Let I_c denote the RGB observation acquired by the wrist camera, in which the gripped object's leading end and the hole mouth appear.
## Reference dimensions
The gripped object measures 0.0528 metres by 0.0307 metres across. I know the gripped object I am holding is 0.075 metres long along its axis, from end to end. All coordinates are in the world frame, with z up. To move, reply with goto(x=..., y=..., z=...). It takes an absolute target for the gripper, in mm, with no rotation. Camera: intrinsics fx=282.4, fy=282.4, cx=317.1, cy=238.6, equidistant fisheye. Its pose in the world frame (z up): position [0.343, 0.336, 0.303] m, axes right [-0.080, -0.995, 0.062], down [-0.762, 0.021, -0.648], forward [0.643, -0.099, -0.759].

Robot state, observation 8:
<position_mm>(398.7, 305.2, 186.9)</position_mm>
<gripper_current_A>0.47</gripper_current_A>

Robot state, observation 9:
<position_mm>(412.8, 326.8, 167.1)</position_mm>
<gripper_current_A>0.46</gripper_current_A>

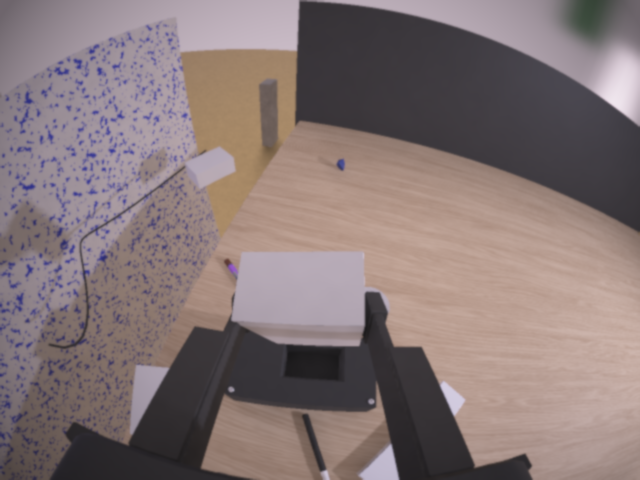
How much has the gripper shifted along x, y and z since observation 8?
(14.1, 21.6, -19.8)
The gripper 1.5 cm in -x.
goto(x=397.8, y=326.8, z=167.1)
